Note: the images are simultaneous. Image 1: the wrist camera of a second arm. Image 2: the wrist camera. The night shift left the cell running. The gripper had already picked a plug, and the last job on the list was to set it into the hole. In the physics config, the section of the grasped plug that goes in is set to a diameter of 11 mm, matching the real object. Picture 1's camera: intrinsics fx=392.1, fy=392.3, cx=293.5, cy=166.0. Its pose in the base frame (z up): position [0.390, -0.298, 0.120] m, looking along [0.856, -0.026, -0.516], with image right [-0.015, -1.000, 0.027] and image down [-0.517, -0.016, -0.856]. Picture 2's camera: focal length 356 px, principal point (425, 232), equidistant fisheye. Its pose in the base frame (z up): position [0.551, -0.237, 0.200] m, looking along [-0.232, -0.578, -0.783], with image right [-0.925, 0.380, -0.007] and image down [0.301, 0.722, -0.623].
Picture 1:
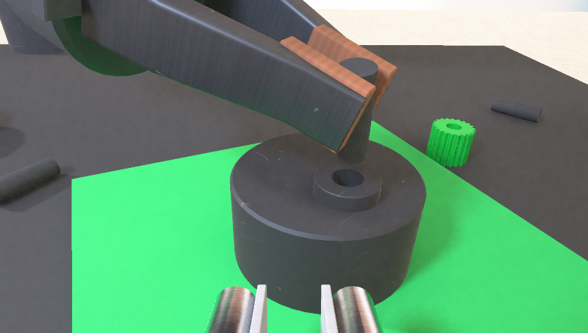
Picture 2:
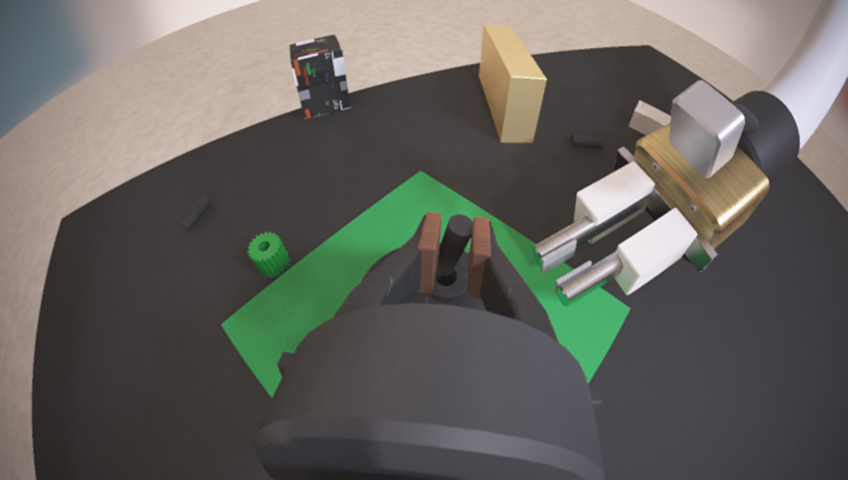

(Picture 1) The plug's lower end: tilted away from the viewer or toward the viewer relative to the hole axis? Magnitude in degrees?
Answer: 11 degrees away
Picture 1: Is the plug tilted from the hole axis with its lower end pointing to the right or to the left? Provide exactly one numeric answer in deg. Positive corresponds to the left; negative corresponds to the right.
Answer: -2
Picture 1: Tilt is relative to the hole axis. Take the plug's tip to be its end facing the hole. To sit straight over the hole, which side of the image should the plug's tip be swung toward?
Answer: Left
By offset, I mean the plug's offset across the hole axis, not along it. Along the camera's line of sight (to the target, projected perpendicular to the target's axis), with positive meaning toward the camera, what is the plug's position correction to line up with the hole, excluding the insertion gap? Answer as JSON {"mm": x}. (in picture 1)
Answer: {"mm": 1.7}
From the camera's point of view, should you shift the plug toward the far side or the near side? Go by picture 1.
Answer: The near side
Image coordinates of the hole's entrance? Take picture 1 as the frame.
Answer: (347, 177)
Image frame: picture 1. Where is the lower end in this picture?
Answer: (351, 154)
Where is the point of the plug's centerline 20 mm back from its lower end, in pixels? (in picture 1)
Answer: (355, 105)
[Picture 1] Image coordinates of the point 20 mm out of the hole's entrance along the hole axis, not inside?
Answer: (353, 126)
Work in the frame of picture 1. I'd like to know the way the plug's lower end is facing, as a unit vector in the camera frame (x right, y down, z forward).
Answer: [0.05, 0.74, 0.67]
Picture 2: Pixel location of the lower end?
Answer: (443, 267)
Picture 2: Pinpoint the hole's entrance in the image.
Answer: (446, 276)
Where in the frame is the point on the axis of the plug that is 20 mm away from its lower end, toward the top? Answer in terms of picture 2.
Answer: (453, 243)
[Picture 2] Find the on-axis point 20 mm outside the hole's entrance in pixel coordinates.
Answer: (447, 253)
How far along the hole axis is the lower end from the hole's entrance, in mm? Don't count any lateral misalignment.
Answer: 8.5 mm
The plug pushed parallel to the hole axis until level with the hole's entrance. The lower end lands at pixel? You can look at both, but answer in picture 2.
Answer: (442, 276)
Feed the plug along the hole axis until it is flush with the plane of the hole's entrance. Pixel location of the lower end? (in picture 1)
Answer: (349, 175)
